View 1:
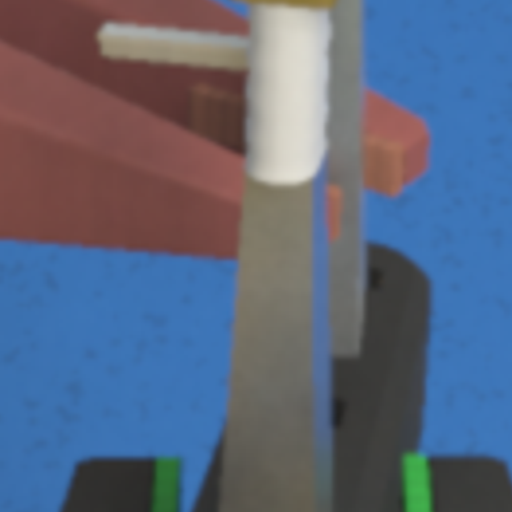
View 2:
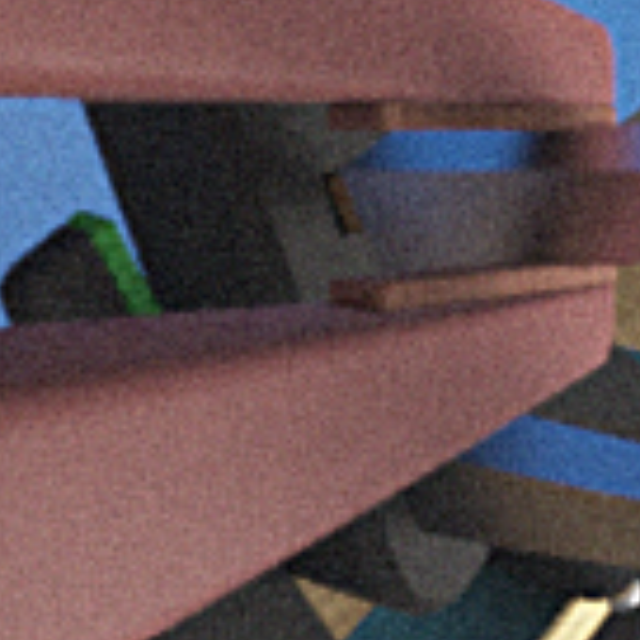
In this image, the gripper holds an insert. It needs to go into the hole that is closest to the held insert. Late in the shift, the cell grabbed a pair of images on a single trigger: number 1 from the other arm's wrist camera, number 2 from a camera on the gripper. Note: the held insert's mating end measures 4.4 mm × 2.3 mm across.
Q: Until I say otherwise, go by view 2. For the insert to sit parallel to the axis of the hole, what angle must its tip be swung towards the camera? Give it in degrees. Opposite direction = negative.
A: 1.0
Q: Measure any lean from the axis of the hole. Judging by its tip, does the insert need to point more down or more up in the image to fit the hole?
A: up
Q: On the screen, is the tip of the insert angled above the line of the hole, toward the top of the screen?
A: No
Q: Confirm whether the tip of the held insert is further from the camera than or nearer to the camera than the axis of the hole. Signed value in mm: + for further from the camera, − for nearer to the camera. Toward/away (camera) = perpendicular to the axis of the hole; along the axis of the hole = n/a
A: -1.4
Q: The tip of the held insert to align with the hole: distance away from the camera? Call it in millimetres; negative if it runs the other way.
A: 1.4
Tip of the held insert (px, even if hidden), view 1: [313, 384]
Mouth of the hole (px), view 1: [326, 411]
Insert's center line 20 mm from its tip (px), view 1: [324, 149]
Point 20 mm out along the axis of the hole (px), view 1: [335, 182]
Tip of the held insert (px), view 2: [348, 197]
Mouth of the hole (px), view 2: [345, 198]
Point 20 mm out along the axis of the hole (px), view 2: [572, 209]
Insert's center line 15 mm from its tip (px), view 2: [514, 195]
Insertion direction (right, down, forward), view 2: [-0.77, 0.00, 0.64]
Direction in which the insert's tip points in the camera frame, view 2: [-0.76, 0.04, 0.65]
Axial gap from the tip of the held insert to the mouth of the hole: 1.8 mm
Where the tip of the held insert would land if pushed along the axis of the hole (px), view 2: [330, 196]
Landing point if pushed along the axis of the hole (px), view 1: [312, 404]
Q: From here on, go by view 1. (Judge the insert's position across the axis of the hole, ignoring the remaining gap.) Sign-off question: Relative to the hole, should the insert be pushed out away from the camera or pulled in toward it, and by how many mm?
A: In toward the camera, 0.9 mm
